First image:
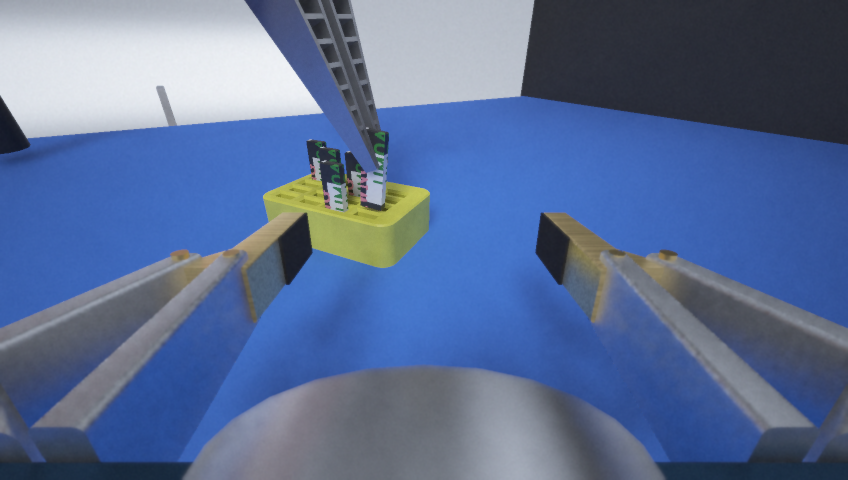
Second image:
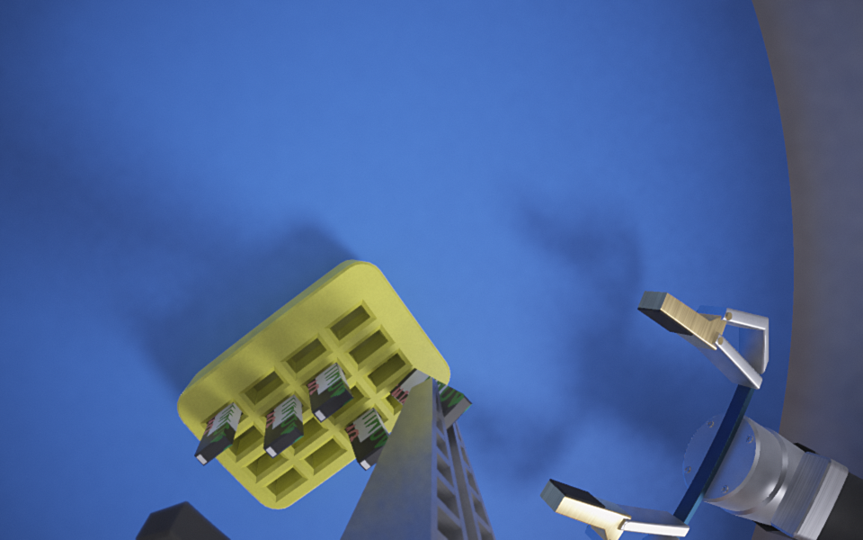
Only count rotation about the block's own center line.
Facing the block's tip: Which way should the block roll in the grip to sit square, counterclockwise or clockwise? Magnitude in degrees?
5 degrees counterclockwise

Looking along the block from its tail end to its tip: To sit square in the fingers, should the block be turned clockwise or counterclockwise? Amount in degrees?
5 degrees clockwise

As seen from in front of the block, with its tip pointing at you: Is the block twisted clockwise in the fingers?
Yes
